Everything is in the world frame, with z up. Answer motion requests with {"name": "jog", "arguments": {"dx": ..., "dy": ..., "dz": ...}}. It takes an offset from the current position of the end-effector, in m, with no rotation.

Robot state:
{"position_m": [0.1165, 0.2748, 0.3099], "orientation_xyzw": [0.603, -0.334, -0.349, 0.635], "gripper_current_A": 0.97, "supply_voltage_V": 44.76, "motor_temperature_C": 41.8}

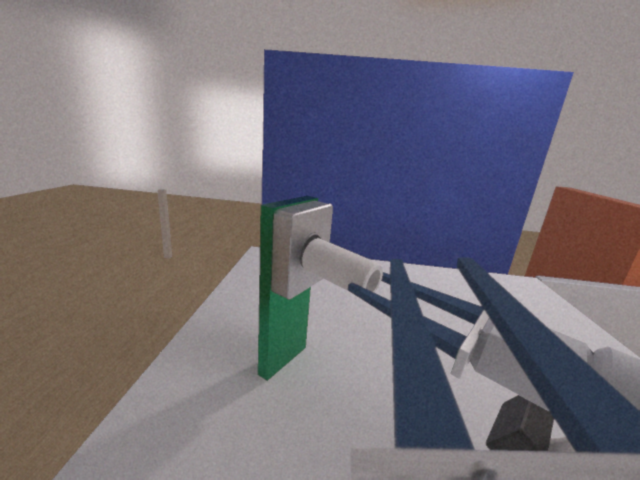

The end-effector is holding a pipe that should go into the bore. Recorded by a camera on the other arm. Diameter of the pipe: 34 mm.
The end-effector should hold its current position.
{"name": "jog", "arguments": {"dx": 0.0000, "dy": 0.0000, "dz": 0.0000}}
